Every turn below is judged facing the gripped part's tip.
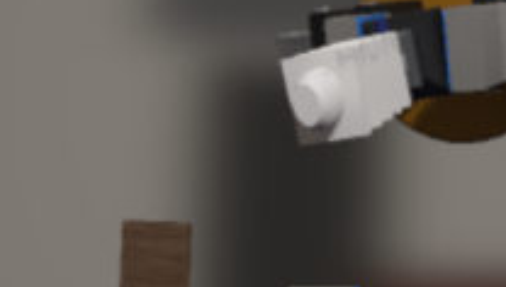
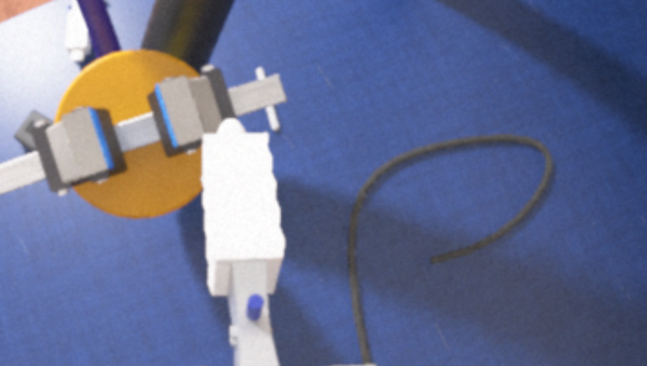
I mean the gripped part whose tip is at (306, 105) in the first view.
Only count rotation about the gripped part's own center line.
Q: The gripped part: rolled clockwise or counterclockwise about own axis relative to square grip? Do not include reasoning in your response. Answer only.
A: counterclockwise
